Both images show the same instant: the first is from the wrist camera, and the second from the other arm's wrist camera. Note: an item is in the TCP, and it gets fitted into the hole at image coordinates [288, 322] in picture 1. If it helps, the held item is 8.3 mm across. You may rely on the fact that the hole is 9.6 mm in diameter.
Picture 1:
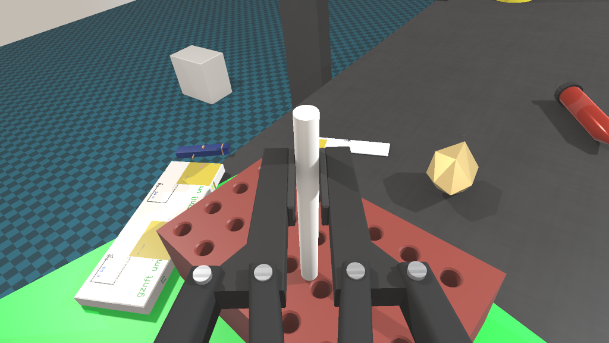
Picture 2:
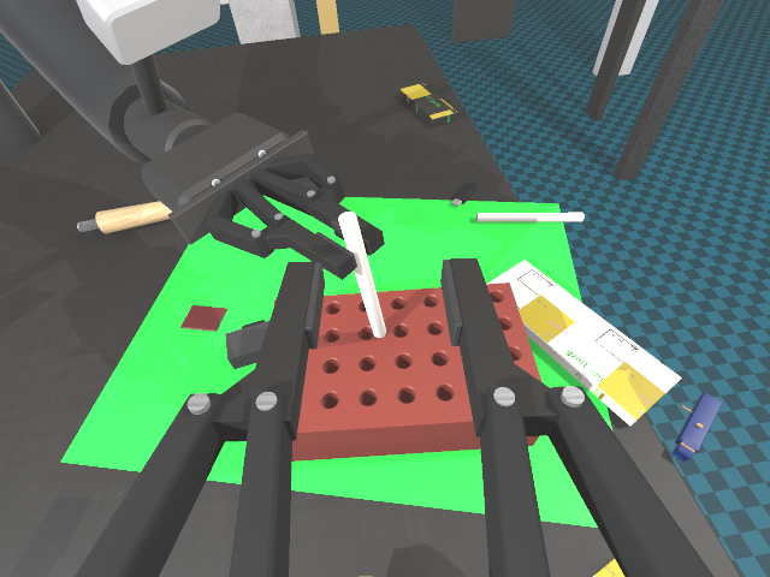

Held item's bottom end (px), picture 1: [309, 273]
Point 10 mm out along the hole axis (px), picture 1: [285, 310]
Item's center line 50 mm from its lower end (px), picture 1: [308, 208]
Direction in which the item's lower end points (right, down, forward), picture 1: [0.02, 0.72, 0.70]
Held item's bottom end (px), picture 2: [380, 333]
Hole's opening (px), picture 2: [365, 305]
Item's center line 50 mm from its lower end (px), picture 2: [365, 282]
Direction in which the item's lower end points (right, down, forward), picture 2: [0.16, 0.63, 0.76]
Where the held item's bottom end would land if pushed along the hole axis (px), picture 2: [380, 334]
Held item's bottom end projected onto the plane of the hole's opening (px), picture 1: [309, 275]

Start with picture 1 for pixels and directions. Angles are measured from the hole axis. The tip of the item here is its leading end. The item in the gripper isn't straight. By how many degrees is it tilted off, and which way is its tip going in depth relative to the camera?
5°, tip away from the camera

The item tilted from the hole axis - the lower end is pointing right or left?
Left

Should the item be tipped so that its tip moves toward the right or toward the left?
Its tip should move toward the right.

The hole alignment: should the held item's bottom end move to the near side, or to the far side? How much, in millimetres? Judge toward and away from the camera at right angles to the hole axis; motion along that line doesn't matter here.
Near side, 21.3 mm

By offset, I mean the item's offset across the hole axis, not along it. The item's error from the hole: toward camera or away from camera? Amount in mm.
Away from camera, 21.3 mm.

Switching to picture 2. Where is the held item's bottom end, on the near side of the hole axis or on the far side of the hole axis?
Near side
